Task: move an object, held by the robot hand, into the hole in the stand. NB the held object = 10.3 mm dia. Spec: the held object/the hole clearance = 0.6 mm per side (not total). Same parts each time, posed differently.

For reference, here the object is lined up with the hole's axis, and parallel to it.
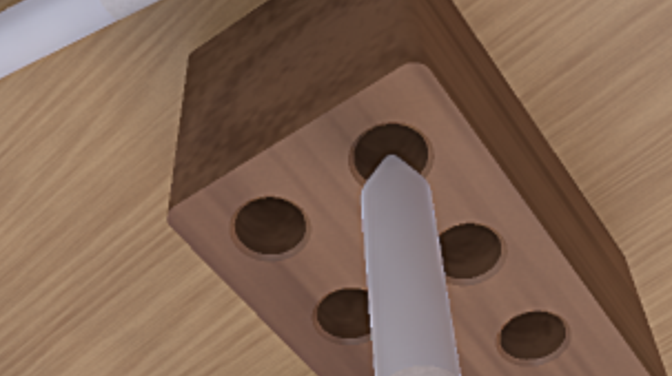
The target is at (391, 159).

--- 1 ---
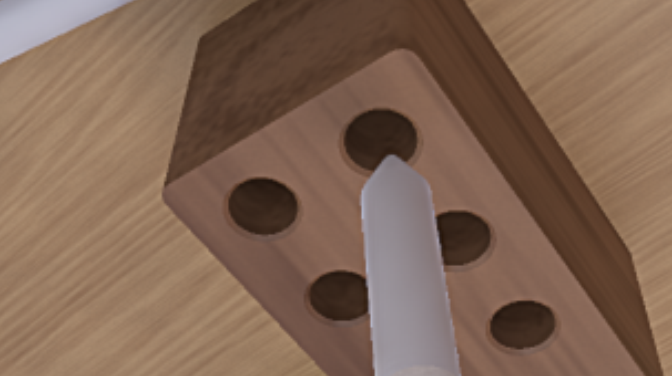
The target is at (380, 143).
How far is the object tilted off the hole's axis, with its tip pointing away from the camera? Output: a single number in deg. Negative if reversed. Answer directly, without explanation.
0

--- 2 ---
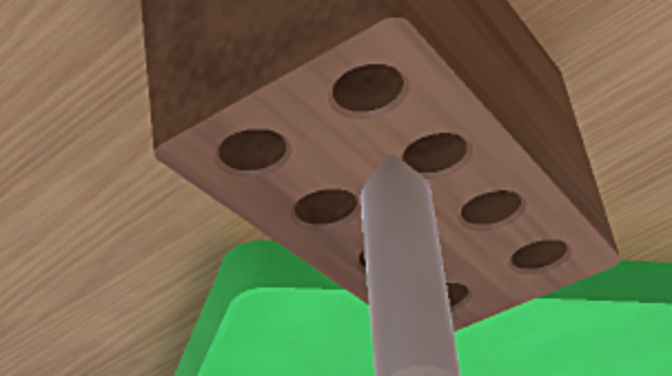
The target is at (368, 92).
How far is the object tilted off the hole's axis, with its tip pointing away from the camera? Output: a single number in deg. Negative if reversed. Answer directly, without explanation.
20

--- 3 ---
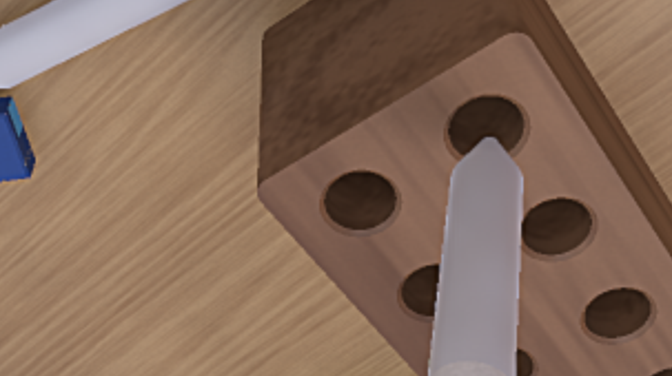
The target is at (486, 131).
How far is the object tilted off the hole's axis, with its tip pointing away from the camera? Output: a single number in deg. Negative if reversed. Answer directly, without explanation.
0

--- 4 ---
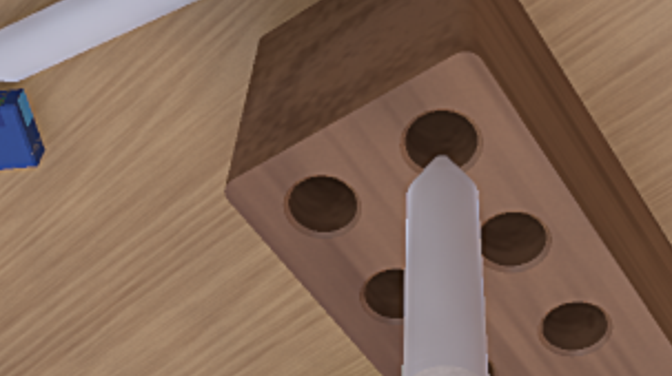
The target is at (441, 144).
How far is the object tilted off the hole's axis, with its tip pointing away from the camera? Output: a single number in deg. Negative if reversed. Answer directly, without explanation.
0

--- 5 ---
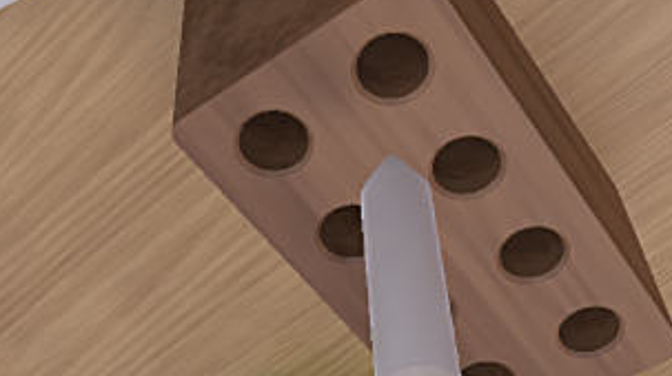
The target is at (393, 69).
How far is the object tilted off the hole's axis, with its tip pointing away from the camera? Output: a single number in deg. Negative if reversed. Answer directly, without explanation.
0

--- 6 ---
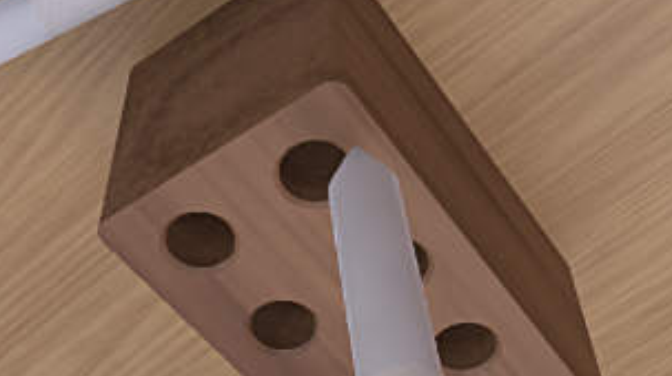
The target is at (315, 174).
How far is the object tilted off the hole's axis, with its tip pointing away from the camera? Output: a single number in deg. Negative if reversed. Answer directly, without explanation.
-2
